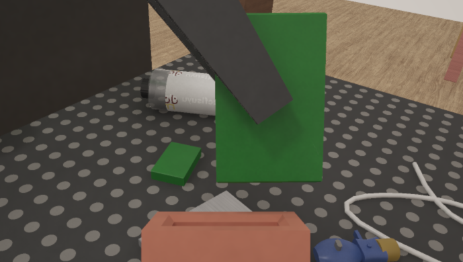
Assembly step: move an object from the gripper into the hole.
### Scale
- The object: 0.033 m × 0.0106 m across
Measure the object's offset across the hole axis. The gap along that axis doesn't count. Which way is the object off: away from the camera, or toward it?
away

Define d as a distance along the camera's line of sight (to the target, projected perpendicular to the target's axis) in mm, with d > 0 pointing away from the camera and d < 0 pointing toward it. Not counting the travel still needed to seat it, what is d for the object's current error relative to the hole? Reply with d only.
5.0

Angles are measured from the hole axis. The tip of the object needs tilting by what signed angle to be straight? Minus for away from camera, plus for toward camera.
+9°

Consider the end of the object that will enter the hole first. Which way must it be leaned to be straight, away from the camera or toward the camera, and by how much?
Toward the camera, 9°

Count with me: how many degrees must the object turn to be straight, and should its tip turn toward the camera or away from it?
9 degrees, toward the camera.

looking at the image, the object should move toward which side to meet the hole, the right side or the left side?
the left side
